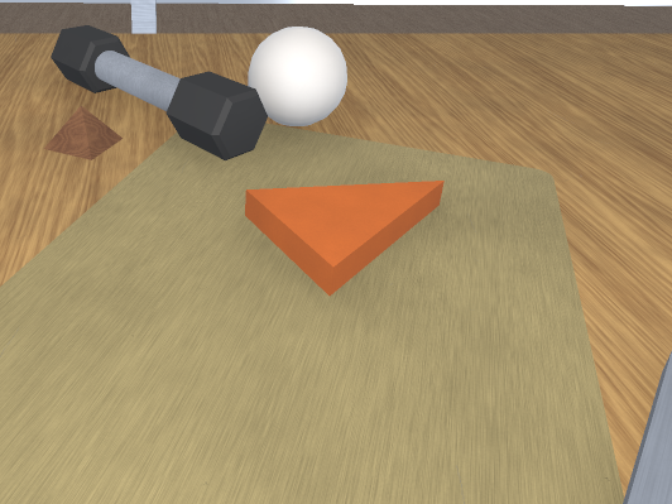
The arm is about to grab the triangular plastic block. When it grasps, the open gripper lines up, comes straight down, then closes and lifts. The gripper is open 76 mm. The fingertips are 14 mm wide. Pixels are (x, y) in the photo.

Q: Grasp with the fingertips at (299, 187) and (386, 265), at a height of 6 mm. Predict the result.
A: It's held firmly, and lifts cleanly.
